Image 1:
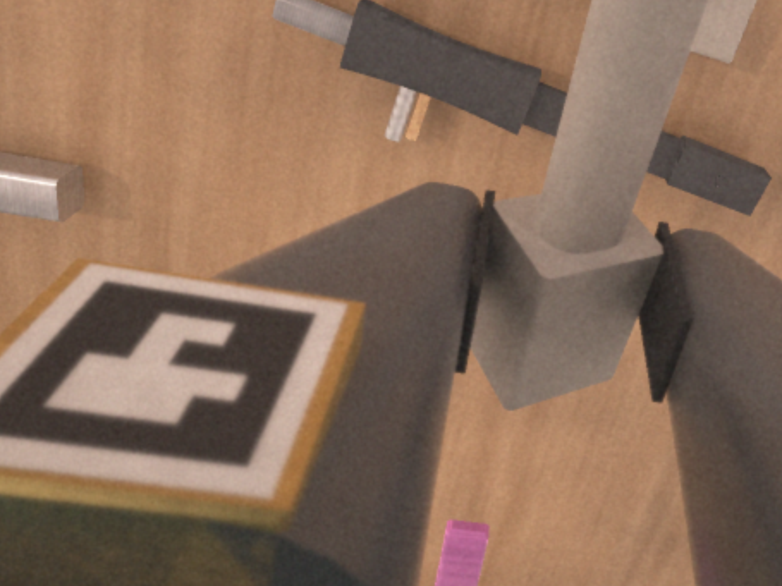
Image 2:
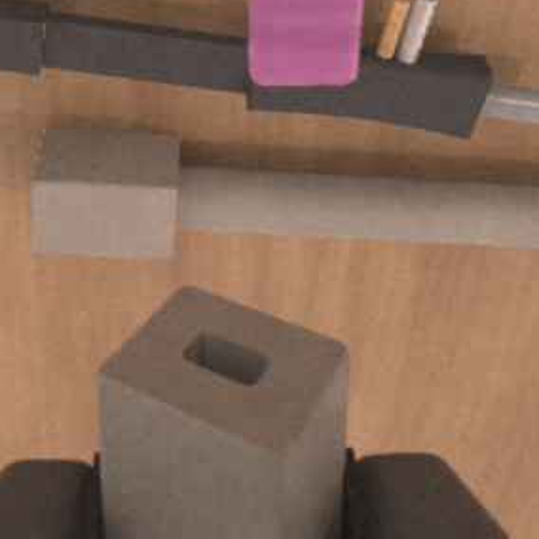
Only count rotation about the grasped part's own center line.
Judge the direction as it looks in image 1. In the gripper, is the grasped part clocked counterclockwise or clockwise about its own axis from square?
Counterclockwise
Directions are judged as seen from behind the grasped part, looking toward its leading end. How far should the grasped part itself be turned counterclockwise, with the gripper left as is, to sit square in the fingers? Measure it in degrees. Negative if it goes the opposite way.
-30
